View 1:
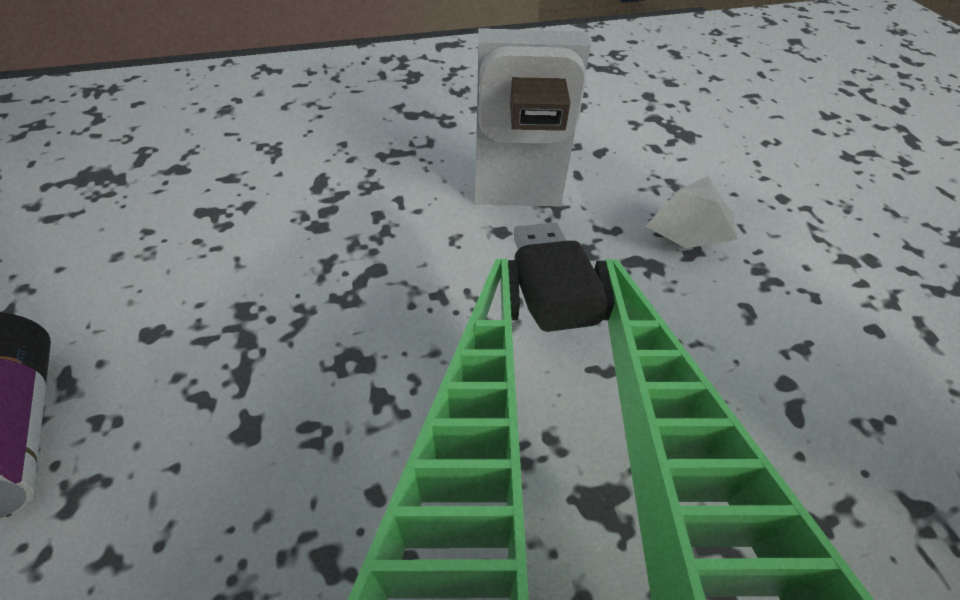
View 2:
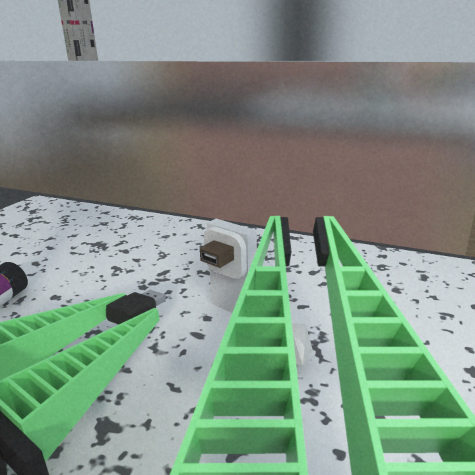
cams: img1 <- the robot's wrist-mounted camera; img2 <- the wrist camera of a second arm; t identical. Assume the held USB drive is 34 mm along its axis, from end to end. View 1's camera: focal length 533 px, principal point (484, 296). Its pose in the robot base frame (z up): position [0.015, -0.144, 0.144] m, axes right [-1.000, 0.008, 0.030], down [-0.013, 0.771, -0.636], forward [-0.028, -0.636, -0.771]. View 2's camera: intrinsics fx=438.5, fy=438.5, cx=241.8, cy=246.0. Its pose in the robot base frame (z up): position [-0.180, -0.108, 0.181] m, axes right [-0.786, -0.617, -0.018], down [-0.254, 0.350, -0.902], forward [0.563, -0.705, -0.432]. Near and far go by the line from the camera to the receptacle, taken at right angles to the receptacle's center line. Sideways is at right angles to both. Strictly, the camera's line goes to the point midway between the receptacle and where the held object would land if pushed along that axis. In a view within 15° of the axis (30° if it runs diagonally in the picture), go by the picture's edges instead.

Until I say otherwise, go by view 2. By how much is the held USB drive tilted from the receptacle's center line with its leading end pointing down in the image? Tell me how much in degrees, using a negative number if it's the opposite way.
2
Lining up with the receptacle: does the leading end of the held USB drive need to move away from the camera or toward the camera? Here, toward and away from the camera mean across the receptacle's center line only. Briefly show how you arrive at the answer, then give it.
View 2: leading end at (157, 295), receptacle at (209, 258)
View 1: leading end at (535, 230), receptacle at (540, 117)
Let g be the gap along the axis, d the offset away from view 2's camera, and s the offset downward in view 2
s ≈ 4.6 mm
In view 2 it looks 37.0 mm out along the axis: 0.76 g + 0.65 d - 0.01 s = 37.0
In view 1 it looks -5.4 mm across the axis (right is positive): -0.91 d + 0.4 s = -5.4
Solving: g = 41.9 mm, d = 8.0 mm
Answer: Toward
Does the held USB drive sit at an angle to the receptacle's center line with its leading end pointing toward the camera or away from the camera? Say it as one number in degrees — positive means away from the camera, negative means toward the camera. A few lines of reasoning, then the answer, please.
If it were straight, the held USB drive would be seen about 58° from end-on
It's seen about 44° from end-on
Its rear end leans 58 - 44 = 14° toward the camera, so its leading end points away from the camera
Answer: 14
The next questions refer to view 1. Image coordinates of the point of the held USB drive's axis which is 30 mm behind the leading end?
(568, 303)
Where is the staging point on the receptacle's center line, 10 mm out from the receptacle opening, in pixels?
(543, 135)
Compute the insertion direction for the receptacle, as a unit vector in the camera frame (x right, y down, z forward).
[-0.01, -0.77, 0.64]
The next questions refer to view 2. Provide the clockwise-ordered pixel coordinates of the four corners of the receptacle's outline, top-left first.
(201, 252), (216, 257), (216, 264), (202, 258)
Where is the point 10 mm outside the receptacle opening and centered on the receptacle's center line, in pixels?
(198, 263)
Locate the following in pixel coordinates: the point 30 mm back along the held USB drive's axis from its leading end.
(121, 313)
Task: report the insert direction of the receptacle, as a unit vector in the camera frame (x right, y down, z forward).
[0.62, -0.35, 0.70]
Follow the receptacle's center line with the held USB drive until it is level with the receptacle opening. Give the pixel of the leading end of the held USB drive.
(205, 267)
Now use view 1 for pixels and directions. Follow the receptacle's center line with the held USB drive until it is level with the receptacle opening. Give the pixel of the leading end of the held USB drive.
(526, 140)
